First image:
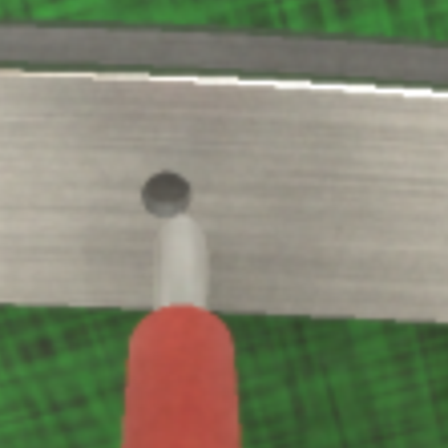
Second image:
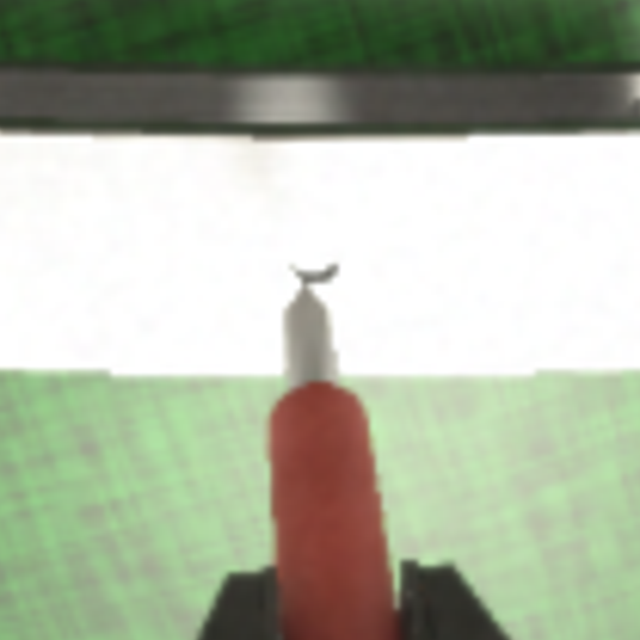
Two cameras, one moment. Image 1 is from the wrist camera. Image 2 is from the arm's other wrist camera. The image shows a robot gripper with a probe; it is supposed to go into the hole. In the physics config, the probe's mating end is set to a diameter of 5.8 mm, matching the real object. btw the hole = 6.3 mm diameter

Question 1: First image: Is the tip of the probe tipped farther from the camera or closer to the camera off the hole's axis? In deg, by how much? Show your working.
If it were straight, the probe would be seen about 22° from end-on
It's seen about 22° from end-on
Its tail end leans 22 - 22 = 0°
=> 0°
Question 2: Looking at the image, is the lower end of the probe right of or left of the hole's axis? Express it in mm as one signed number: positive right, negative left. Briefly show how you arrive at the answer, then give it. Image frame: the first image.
Tip at (181, 214), hole at (166, 195)
Gap along the axis ≈ 6.6 mm
Pushed straight in, it lands at (181, 194)
Its miss has a component of 14.4 px right
Scale that way ≈ 8.0 px/mm
Offset = 14.4 / 8.0 = 1.8 mm
=> 1.8
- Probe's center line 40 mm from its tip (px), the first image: (181, 375)
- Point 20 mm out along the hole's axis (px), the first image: (164, 259)
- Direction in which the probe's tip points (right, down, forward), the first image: [0.00, -0.50, 0.86]
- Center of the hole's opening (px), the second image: (315, 263)
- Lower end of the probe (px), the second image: (303, 286)
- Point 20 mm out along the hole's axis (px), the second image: (324, 334)
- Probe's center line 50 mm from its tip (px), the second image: (325, 497)
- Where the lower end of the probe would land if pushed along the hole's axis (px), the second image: (300, 264)
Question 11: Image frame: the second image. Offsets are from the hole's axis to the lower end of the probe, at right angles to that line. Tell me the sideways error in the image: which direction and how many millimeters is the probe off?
Left, 1.8 mm
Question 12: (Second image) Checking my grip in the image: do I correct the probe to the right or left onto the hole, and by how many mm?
Right, 1.8 mm
